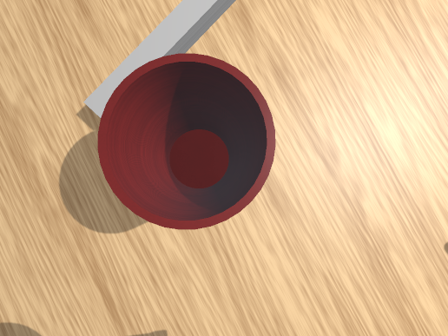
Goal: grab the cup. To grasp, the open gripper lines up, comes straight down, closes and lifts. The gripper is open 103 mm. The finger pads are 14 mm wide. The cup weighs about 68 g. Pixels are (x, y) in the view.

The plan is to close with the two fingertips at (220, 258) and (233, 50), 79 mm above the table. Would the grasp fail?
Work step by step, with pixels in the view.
Way in: clear.
The fingers overlap it by 29 mm from their tips.
Width at the pads: 66 mm
Once gripped, the pads press on it about 5° from head-on.
Weight: about 68 g
Center of mass: (195, 152), 18 mm horizontally from the middle of where it's gripped
The pads can hold that.
Answer: No
